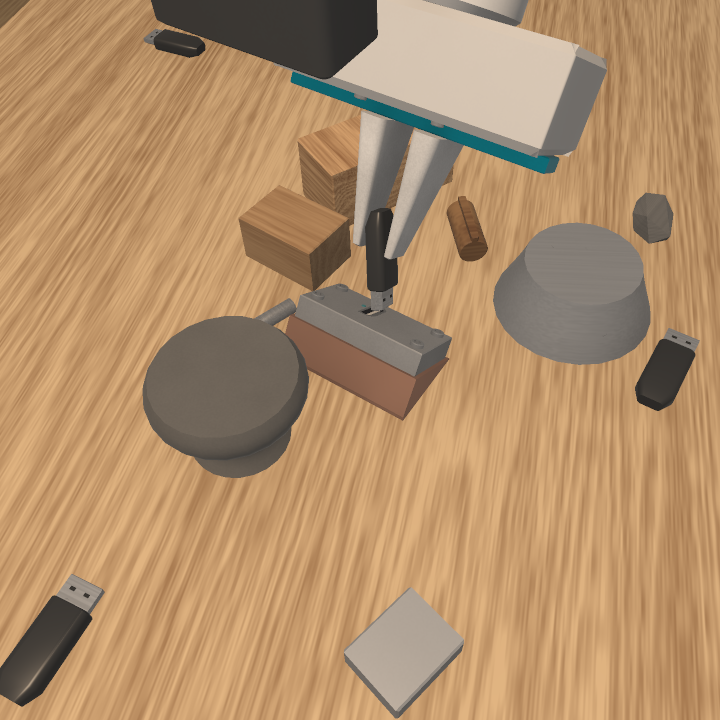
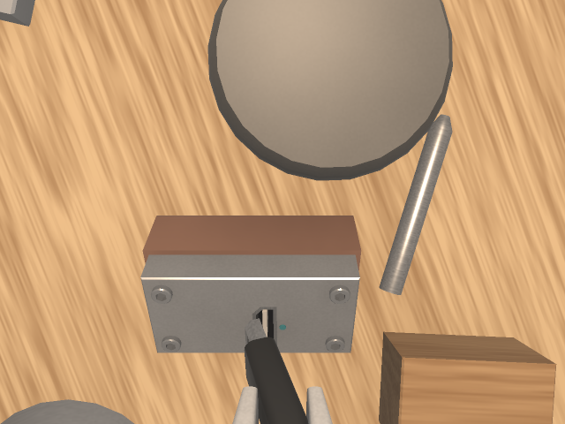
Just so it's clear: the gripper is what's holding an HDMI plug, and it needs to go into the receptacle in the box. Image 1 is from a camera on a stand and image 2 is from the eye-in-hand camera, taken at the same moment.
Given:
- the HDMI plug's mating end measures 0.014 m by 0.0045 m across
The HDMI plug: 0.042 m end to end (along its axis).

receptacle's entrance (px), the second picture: (264, 326)
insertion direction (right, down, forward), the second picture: [0.00, -0.55, 0.83]
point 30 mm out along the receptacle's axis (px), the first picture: (393, 248)
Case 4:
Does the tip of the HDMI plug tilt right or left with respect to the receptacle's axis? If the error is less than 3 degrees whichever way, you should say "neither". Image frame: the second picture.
left
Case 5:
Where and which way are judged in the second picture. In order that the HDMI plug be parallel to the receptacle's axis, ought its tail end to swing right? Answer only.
no
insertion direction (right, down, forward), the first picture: [-0.27, 0.87, 0.41]
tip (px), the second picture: (252, 337)
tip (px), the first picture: (383, 306)
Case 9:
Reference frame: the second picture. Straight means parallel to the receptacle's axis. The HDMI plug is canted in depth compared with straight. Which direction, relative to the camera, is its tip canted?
Away from the camera
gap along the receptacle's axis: 3.6 mm
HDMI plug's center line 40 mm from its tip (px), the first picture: (380, 216)
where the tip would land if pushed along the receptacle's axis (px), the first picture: (381, 313)
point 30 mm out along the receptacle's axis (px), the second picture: (261, 417)
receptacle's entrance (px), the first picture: (373, 311)
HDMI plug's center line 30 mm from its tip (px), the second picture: (281, 419)
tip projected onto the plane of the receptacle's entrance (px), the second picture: (253, 328)
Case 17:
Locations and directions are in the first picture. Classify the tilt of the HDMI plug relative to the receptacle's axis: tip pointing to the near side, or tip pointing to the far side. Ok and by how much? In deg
near side, 1 degree
